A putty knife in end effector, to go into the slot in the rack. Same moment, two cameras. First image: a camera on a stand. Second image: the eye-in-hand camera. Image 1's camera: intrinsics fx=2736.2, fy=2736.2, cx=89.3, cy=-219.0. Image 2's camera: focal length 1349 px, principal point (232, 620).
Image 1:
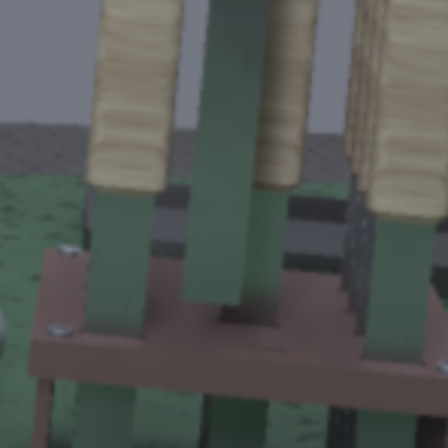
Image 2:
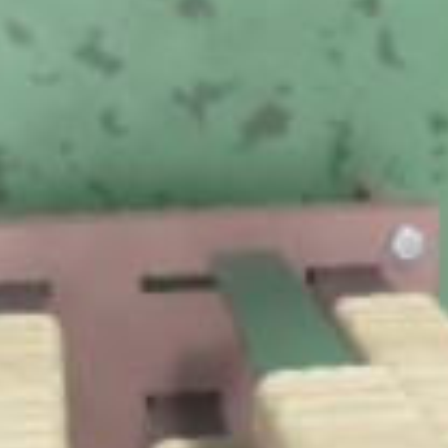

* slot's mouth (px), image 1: (252, 347)
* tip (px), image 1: (210, 302)
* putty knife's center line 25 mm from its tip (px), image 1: (222, 176)
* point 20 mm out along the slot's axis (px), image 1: (261, 247)
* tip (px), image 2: (241, 253)
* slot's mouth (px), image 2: (178, 282)
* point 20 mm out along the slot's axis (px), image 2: (190, 316)
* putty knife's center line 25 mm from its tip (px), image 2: (264, 295)
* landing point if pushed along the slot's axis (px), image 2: (234, 239)
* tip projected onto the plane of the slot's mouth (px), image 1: (206, 351)
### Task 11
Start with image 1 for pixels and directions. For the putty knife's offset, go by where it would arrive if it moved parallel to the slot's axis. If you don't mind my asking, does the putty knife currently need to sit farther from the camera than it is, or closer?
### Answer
farther
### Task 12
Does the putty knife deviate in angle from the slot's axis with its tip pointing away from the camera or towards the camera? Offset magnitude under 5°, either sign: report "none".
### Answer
none
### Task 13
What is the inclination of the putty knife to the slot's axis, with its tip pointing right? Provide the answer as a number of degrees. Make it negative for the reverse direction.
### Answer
0.0
